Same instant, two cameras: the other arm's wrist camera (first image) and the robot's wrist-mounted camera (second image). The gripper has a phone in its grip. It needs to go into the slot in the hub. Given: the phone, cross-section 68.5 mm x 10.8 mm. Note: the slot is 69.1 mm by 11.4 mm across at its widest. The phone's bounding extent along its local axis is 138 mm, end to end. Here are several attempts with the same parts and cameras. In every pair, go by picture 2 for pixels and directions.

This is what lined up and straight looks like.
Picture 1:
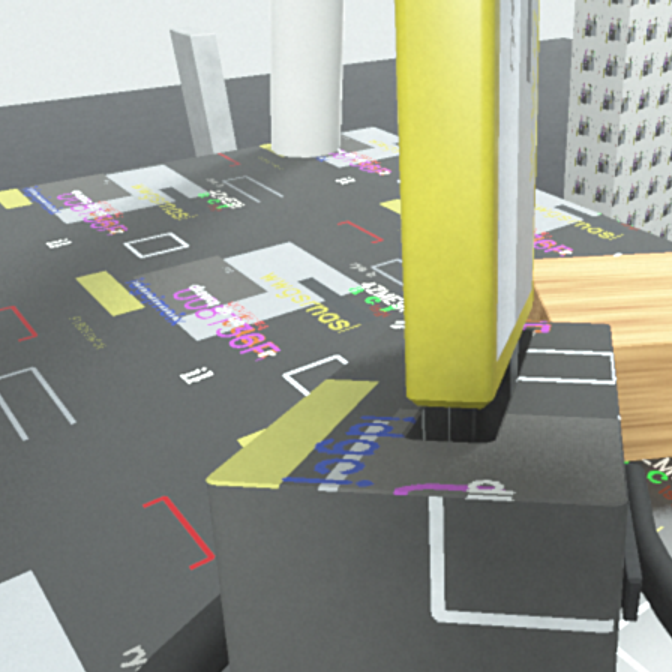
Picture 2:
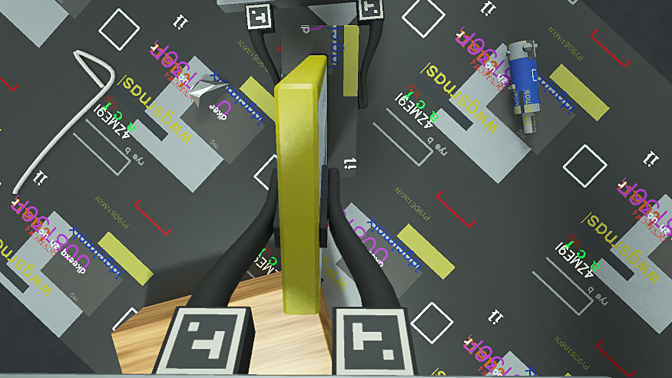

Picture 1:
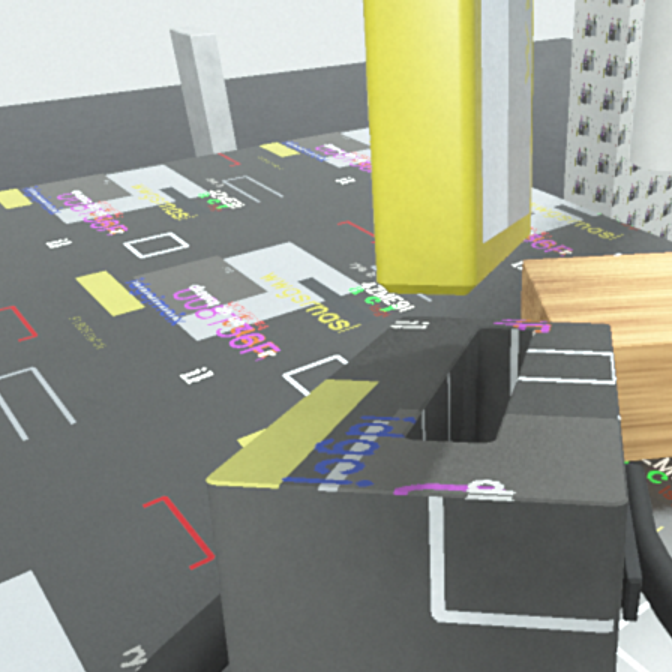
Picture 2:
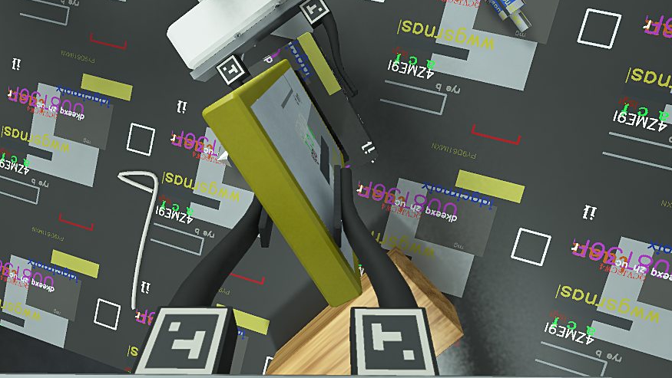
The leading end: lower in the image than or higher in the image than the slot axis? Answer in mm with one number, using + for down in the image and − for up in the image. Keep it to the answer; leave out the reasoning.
-8.3

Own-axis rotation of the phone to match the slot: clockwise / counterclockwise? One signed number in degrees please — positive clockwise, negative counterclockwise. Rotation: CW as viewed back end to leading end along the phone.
-1

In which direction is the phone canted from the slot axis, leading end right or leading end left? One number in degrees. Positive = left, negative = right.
1

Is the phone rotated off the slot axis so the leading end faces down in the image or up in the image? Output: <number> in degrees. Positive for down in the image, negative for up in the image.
0

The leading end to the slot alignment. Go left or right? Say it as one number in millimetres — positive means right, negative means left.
4.5

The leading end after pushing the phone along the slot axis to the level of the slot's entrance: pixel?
(310, 107)

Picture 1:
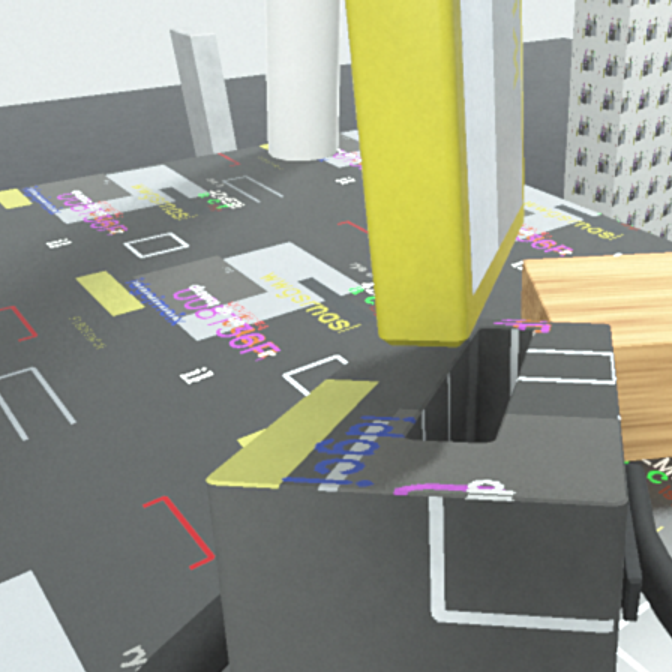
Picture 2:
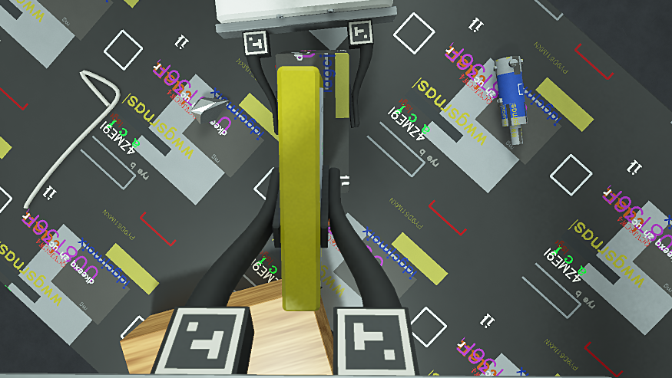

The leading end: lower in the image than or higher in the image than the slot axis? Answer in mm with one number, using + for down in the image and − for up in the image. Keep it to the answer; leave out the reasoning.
-2.4

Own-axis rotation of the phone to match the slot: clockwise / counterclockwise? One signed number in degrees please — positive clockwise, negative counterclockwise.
-1

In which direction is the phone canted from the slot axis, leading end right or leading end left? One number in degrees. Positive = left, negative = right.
1

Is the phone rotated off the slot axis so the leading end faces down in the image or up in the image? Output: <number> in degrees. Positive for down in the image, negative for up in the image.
7

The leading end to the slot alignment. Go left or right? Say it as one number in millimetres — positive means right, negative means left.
-2.1

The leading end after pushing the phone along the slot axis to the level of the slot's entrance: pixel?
(315, 129)

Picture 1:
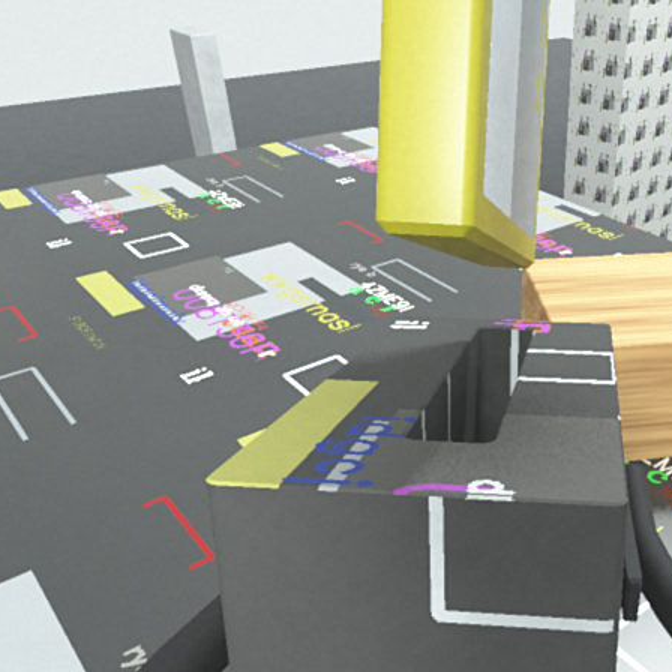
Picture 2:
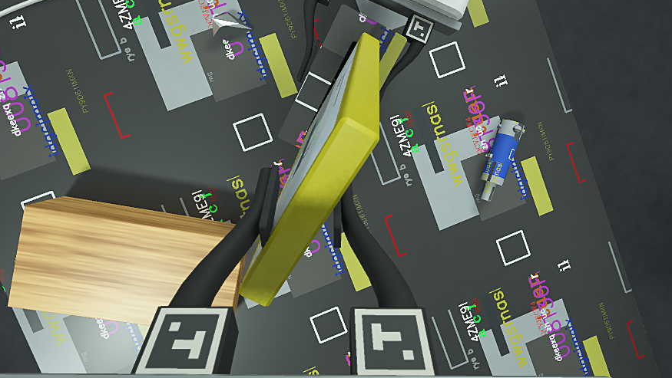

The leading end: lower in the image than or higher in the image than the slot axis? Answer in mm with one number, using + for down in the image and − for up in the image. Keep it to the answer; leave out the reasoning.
-6.4

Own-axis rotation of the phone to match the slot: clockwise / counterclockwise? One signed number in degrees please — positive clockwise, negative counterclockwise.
-2

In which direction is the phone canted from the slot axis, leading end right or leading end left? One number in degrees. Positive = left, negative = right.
-6

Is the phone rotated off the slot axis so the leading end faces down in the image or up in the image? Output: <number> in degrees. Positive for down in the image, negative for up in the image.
-8

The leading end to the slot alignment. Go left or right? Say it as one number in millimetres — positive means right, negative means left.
-3.6

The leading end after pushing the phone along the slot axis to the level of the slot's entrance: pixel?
(341, 84)
